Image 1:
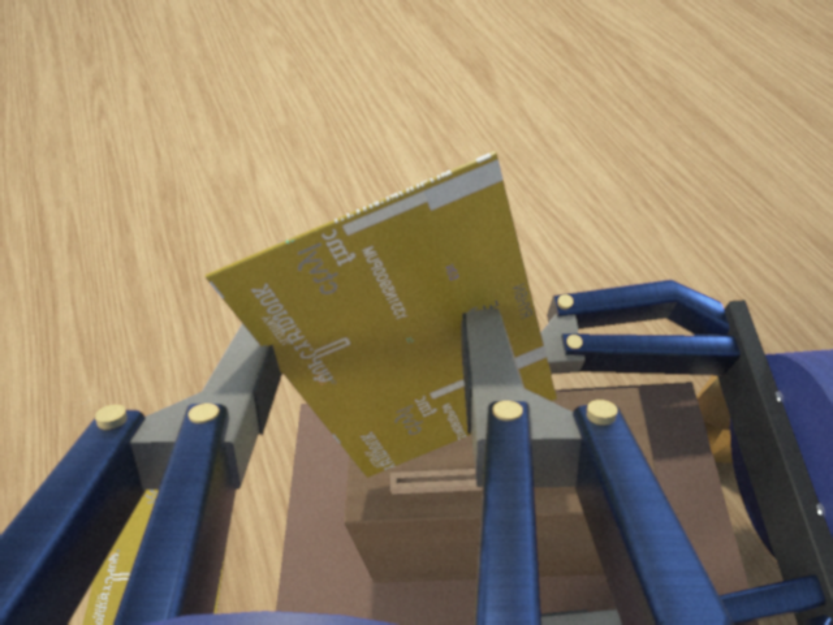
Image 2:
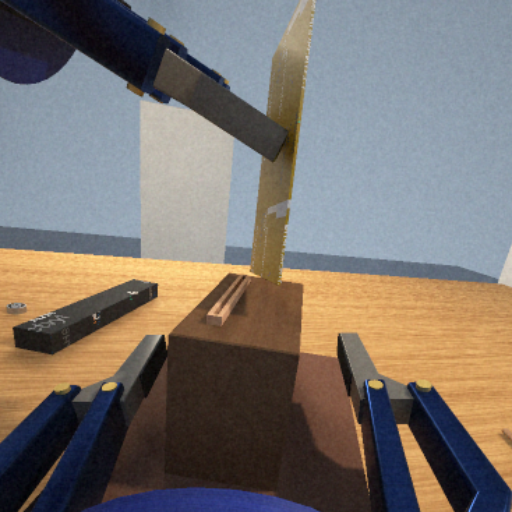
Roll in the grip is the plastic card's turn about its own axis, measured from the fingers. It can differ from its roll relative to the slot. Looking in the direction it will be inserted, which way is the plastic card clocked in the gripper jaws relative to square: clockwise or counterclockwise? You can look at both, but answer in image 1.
Counterclockwise

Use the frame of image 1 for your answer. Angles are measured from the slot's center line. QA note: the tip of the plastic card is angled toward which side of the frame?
Right

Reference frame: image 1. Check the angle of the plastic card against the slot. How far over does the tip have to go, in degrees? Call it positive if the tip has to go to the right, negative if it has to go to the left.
-9°

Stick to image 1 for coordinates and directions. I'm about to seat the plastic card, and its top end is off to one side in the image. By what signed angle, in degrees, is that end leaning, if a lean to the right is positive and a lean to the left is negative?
-9°

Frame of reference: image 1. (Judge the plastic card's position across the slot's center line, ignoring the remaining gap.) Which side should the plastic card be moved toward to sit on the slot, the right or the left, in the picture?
right

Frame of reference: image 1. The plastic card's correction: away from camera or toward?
Toward the camera.

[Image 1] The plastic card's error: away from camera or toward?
Away from the camera.

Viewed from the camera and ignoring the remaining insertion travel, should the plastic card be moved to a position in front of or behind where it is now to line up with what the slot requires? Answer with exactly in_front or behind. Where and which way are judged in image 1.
in_front

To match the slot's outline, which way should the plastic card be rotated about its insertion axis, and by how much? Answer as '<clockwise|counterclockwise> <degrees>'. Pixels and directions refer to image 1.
clockwise 17

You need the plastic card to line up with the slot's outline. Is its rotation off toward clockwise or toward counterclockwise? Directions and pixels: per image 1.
It's off toward counterclockwise.
